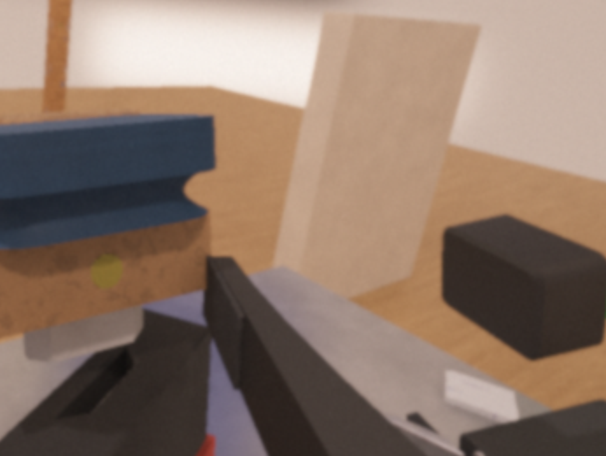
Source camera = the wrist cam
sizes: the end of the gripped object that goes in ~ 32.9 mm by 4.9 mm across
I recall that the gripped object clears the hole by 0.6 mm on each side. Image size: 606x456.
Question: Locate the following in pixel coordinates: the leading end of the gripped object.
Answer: (91, 348)

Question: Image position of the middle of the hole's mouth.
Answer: (103, 380)

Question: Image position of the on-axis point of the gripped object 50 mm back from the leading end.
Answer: (78, 148)

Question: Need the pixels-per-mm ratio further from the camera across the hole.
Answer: 2.4

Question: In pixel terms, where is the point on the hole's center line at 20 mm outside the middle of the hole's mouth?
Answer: (103, 308)

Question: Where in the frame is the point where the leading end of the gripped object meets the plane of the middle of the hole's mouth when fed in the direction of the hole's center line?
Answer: (91, 379)

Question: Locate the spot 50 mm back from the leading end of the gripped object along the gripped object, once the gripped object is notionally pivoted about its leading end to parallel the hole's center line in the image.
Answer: (89, 151)

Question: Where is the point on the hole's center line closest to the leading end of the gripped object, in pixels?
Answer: (103, 348)

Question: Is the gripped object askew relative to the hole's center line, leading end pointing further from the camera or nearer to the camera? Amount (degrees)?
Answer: Nearer, 6.6 degrees

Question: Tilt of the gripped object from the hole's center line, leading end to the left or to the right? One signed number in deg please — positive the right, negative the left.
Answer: 3.1

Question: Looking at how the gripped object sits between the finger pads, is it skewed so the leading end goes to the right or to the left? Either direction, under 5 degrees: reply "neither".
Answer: neither

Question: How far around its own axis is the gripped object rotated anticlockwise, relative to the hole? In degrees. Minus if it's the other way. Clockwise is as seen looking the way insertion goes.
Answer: -32.9

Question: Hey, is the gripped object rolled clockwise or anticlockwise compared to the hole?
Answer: Clockwise

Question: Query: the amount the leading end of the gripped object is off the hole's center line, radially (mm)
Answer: 3 mm
